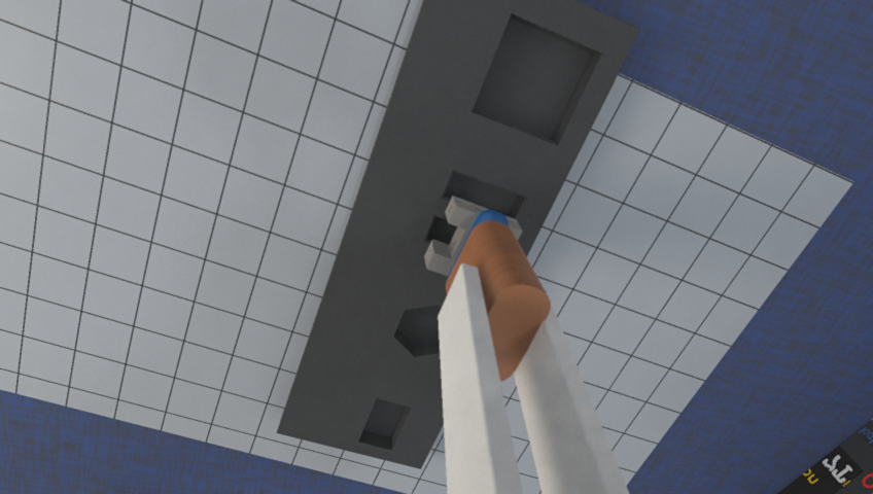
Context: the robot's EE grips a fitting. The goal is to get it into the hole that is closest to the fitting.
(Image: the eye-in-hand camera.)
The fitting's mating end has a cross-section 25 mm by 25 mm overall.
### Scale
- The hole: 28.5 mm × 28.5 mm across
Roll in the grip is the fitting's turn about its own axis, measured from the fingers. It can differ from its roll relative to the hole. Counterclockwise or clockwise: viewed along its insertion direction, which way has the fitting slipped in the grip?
It has slipped clockwise in the grip.

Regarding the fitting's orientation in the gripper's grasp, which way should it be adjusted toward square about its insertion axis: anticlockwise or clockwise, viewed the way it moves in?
Anticlockwise

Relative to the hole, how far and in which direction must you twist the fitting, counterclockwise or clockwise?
Twist it 2° counterclockwise.

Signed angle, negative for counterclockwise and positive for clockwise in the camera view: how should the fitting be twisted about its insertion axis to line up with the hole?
-2°

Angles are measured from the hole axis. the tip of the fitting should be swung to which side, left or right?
right

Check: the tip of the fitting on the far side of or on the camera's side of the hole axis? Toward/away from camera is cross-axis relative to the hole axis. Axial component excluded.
Far side

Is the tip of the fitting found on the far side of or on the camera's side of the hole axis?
Far side

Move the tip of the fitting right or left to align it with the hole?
Right

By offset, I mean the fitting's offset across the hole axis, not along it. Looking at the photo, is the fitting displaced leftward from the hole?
Yes

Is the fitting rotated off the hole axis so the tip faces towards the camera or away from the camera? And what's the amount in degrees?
Towards, 2°

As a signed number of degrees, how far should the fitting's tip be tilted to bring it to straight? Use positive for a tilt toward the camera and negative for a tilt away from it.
-2°
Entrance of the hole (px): (475, 219)
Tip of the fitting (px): (469, 236)
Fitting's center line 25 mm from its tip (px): (481, 269)
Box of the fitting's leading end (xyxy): [429, 197, 509, 272]
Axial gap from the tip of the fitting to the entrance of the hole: 10 mm
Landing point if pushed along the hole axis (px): (467, 226)
